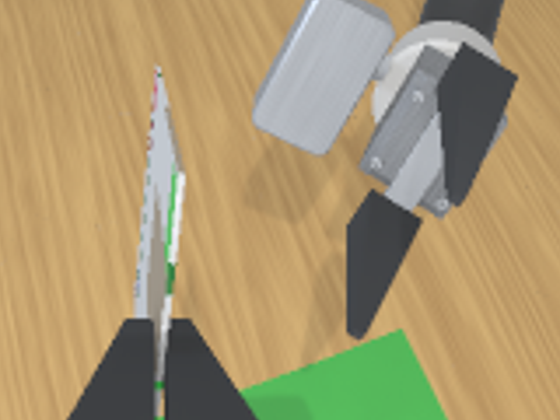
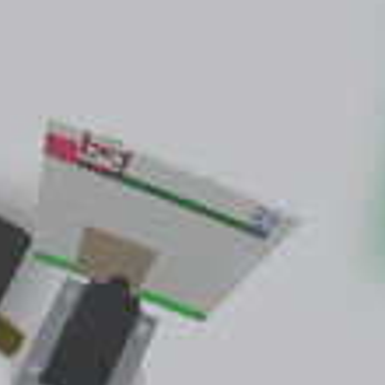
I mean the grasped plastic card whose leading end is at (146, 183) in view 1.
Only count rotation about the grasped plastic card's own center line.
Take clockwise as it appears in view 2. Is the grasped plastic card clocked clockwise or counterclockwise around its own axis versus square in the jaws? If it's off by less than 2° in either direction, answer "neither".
counterclockwise
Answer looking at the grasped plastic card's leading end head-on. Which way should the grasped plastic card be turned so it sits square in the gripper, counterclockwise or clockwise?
clockwise
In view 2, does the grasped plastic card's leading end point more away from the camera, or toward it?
toward
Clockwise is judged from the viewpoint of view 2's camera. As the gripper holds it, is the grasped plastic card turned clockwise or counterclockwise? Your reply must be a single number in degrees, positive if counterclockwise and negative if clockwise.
5
